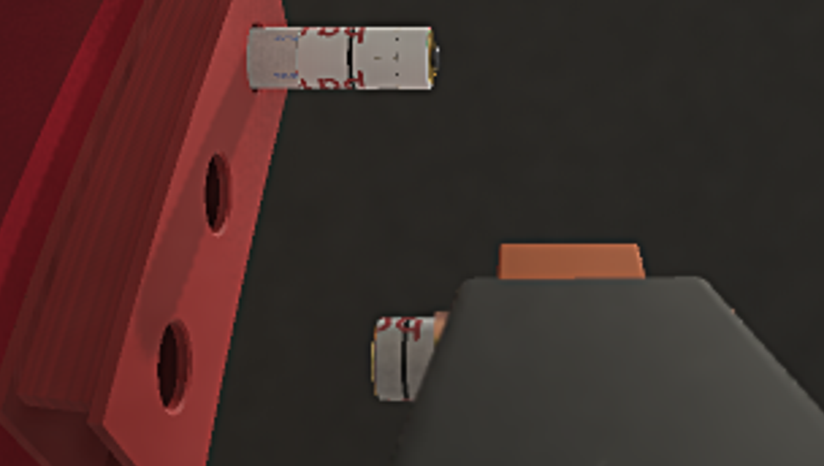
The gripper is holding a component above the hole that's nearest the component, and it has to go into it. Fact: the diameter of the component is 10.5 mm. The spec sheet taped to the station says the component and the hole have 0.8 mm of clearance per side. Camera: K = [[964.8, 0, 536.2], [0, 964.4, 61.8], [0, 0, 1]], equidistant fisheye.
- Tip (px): [378, 358]
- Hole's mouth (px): [175, 366]
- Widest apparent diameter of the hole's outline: 89 px
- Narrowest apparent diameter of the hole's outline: 32 px
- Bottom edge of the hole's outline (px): [174, 411]
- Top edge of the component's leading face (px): [379, 319]
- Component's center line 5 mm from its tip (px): [418, 359]
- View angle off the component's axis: 81 degrees
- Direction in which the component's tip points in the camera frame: [-1.00, 0.00, 0.00]

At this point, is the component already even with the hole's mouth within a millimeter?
No
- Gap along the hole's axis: 28 mm
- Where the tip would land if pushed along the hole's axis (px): [167, 347]
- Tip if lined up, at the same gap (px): [382, 378]

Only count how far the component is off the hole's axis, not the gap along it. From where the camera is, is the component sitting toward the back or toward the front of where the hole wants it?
front

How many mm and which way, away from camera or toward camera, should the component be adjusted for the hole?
3 mm away from the camera.

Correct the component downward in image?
Yes

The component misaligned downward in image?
No
